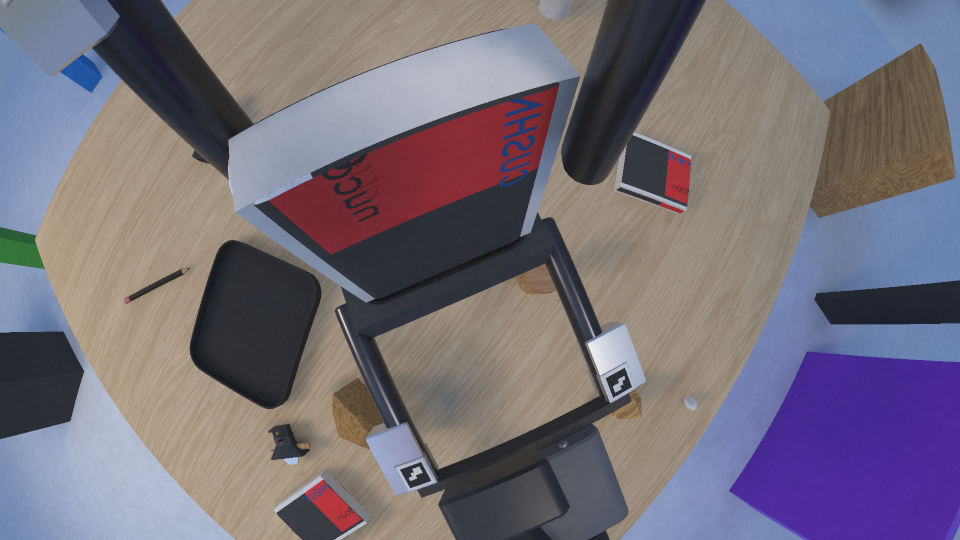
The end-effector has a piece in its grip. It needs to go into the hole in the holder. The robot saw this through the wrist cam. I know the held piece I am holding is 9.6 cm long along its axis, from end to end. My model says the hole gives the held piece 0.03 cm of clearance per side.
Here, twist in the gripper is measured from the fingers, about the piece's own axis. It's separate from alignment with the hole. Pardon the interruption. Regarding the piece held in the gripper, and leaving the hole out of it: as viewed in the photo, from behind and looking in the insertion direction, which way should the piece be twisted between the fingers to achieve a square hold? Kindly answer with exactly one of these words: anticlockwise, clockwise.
clockwise
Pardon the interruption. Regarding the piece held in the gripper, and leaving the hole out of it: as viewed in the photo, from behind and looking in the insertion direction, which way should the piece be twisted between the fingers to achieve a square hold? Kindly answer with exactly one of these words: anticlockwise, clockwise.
clockwise
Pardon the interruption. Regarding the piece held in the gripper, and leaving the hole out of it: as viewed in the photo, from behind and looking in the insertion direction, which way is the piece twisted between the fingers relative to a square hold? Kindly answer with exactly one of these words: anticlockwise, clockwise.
anticlockwise
